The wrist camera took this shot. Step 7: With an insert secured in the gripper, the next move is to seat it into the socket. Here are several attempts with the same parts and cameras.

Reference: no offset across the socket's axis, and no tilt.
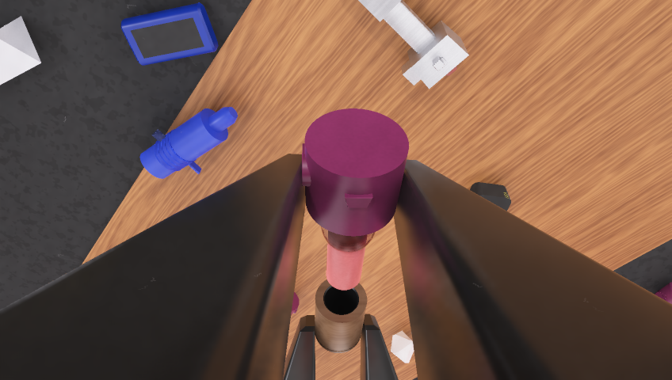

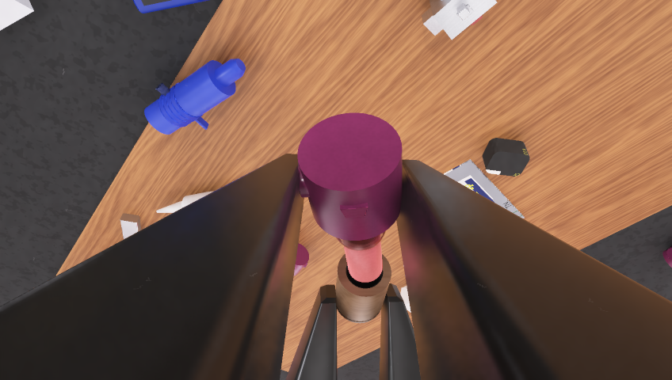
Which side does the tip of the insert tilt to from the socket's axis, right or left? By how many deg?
Right, 9 deg

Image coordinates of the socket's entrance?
(364, 271)

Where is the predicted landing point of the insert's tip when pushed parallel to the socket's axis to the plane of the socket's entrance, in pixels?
(364, 271)

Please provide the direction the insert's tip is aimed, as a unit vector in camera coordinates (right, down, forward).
[0.12, 0.61, 0.79]

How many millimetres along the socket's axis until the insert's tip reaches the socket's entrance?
3 mm

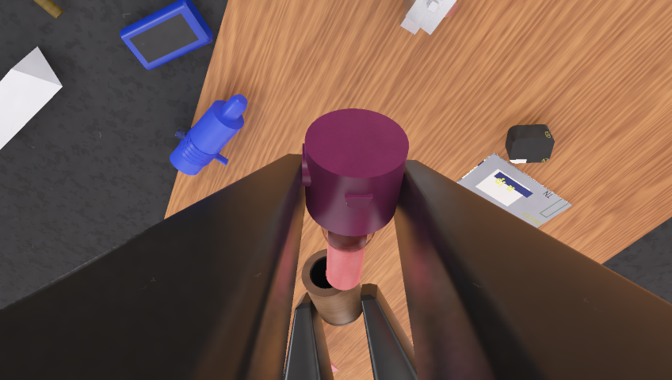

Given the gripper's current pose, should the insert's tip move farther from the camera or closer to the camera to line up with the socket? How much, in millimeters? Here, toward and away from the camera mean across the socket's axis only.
Farther, 5 mm

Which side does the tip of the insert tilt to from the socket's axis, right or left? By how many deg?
Left, 14 deg

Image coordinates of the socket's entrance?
(327, 271)

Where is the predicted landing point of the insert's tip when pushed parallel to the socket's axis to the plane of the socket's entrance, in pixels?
(345, 280)

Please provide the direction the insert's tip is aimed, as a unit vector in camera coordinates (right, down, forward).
[-0.04, 0.68, 0.73]

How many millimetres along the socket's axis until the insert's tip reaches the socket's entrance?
3 mm

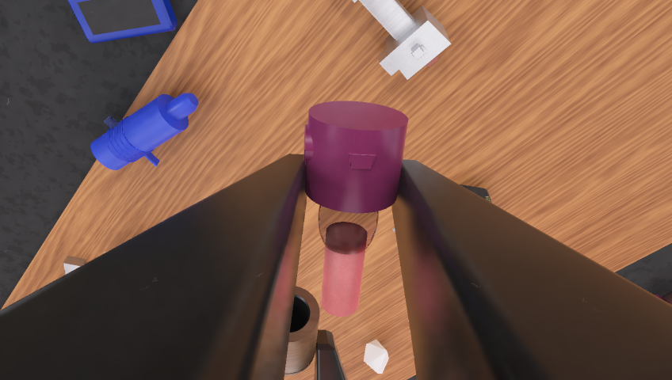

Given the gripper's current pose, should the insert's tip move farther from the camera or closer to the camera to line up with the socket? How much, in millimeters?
Closer, 3 mm

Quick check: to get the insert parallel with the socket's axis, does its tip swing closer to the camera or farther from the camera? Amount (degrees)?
Farther, 21 deg

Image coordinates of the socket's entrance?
(289, 312)

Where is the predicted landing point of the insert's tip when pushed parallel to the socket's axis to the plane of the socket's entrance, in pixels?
(338, 307)

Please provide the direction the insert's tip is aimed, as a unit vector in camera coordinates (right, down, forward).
[-0.07, 0.90, 0.43]

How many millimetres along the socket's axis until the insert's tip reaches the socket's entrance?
2 mm
